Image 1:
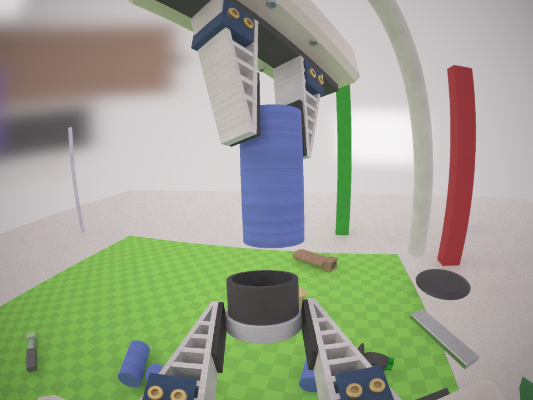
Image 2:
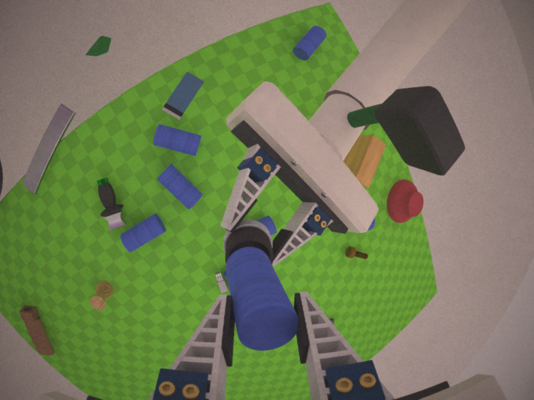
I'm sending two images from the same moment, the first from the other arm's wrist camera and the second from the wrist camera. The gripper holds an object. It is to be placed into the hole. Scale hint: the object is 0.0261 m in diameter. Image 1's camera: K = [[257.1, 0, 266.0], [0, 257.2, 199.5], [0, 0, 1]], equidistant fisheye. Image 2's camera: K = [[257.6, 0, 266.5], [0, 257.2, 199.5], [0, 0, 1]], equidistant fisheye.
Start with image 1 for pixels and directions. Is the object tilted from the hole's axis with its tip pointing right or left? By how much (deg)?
0°

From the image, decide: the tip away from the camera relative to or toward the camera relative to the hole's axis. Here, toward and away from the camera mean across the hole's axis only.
Toward

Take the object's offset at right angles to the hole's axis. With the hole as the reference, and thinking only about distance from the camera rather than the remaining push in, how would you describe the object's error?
Closer to the camera than the target

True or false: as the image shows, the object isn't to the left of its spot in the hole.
True

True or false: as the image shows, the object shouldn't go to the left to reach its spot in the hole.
False

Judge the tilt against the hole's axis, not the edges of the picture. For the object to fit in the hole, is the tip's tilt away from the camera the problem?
Yes

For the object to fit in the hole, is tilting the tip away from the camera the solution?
No
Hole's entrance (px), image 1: [262, 277]
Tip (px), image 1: [273, 240]
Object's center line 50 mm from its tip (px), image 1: [270, 122]
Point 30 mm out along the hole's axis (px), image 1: [260, 210]
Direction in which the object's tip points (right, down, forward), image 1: [0.03, 1.00, 0.08]
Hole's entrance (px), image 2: [249, 258]
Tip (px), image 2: [248, 266]
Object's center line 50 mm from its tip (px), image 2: [267, 323]
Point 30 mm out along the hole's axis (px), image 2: [253, 288]
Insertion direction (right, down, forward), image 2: [-0.12, -0.35, 0.93]
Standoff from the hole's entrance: 17 mm
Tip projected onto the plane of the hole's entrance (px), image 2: [246, 251]
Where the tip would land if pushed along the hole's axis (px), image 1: [274, 278]

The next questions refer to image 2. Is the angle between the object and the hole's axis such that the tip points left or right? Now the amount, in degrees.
Left, 6°

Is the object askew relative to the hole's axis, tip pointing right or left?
Left

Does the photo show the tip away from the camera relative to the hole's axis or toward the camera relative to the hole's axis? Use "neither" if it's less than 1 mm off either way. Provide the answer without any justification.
Toward

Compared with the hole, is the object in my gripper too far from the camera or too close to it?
It's too close to the camera.
